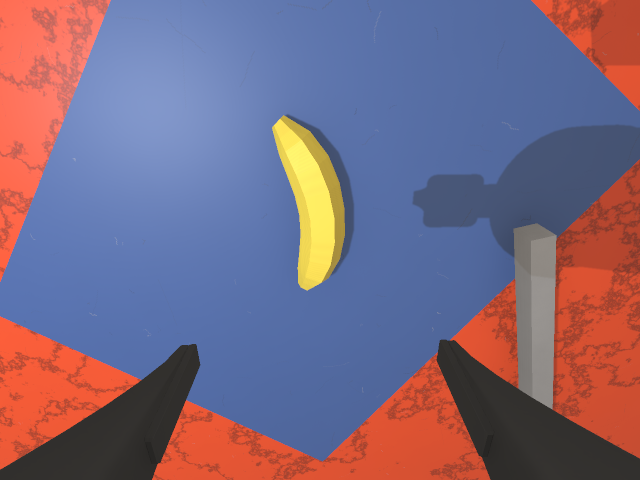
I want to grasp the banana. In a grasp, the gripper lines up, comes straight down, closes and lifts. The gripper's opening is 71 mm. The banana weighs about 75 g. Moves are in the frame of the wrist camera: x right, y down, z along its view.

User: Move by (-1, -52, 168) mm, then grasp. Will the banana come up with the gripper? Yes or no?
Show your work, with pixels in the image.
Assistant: Open fingertips: (272, 216) and (364, 214)
Their height above the table: 6 mm
Way in: clear.
The fingers overlap it by 24 mm from their tips.
Width at the pads: 33 mm
Once gripped, the pads press on it head-on.
Weight: about 75 g
Center of mass: (315, 212), 7 mm horizontally from the middle of where it's gripped
The pads can hold that.
Answer: Yes
